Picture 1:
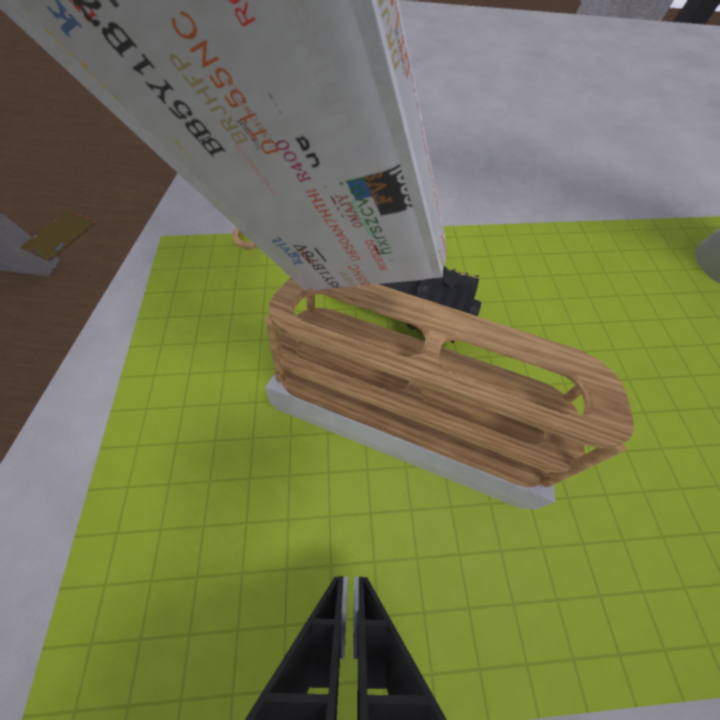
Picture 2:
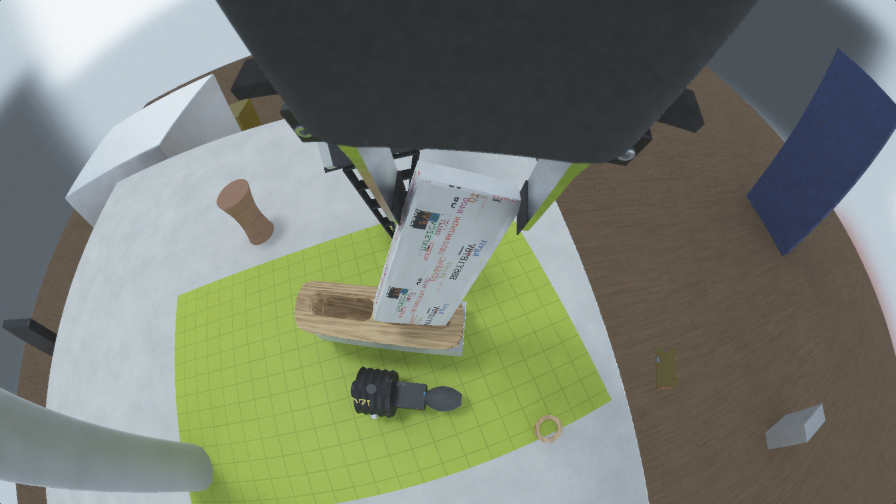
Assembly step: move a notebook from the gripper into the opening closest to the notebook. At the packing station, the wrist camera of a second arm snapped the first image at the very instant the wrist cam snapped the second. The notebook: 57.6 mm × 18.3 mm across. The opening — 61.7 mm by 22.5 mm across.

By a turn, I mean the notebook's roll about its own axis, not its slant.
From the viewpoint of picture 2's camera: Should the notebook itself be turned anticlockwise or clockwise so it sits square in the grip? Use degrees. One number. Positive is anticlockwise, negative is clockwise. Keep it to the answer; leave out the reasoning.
-13

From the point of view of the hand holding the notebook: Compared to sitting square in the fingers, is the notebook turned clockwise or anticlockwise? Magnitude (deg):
13° anticlockwise

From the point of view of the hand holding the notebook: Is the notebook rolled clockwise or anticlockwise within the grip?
Anticlockwise
